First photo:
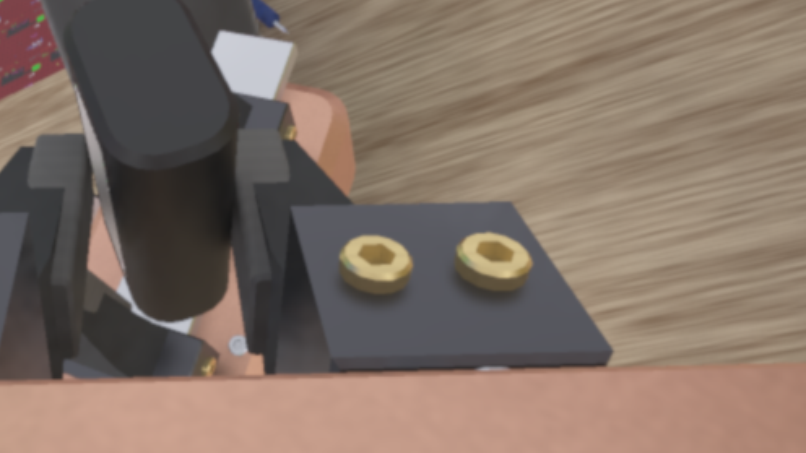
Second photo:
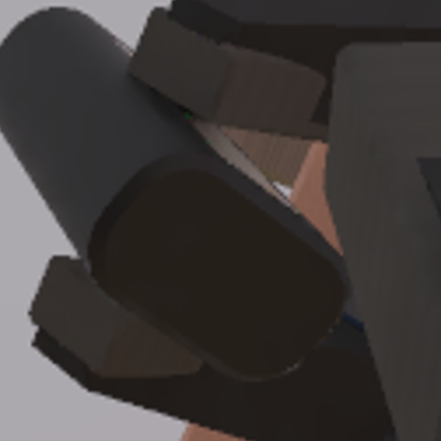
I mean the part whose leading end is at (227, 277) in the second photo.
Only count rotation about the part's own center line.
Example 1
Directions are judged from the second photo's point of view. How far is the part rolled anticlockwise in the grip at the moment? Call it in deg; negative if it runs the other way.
-18
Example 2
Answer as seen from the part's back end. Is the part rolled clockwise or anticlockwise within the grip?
Anticlockwise
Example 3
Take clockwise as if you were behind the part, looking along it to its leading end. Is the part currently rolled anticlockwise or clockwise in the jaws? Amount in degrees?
Anticlockwise, 18°
